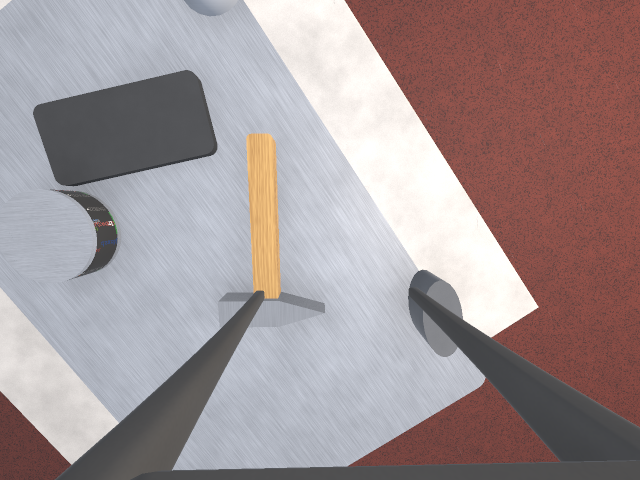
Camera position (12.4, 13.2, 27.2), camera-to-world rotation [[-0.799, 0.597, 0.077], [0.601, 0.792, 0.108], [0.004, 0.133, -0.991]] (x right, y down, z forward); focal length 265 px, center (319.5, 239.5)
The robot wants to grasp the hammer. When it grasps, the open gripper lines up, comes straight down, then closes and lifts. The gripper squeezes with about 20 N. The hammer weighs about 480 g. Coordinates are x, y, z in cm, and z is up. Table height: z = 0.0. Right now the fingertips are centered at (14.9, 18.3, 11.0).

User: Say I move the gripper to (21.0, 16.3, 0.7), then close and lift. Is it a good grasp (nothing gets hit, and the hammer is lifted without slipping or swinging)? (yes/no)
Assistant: yes

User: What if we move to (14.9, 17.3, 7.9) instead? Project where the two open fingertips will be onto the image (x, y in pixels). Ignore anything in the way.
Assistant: (264, 269) and (386, 267)

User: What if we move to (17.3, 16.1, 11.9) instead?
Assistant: (206, 295) and (358, 292)

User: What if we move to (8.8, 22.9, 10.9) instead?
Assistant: (385, 294) and (528, 291)

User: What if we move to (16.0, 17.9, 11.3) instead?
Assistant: (245, 302) and (391, 299)

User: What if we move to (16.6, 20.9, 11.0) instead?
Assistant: (269, 341) and (409, 338)

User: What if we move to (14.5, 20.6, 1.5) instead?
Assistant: (301, 278) and (392, 276)

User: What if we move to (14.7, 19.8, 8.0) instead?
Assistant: (286, 295) and (408, 292)

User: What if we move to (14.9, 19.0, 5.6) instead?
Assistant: (283, 279) and (391, 277)
